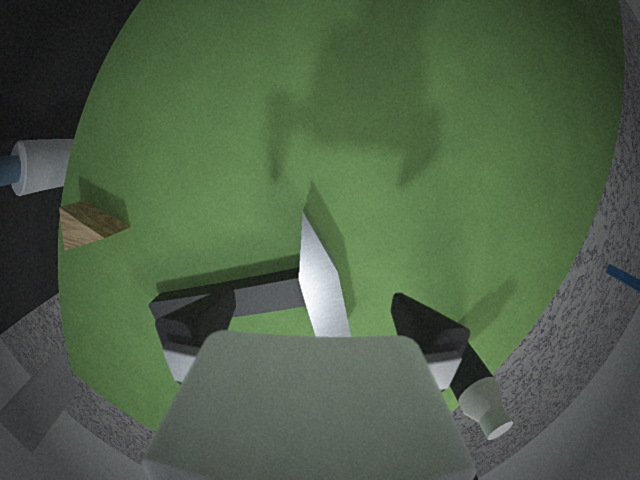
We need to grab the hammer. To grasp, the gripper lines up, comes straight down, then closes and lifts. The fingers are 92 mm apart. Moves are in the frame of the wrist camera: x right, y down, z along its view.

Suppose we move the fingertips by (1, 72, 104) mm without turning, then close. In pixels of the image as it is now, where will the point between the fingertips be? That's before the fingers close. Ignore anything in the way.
(317, 344)

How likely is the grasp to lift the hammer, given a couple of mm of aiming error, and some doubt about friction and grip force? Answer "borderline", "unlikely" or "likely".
unlikely
